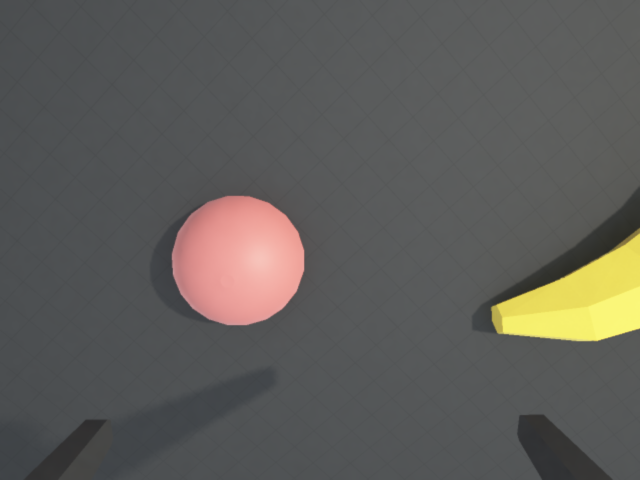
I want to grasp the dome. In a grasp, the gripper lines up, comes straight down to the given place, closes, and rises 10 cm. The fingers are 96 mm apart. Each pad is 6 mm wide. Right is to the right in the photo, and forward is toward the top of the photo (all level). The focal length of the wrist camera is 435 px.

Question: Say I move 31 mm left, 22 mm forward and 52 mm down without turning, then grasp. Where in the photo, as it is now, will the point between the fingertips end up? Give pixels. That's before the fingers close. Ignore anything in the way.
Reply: (225, 270)

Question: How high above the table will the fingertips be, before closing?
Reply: 24 mm

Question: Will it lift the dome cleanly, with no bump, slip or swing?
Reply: No

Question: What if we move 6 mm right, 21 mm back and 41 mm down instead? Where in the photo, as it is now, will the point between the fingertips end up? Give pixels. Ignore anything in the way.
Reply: (333, 401)

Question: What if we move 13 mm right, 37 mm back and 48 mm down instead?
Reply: (352, 425)
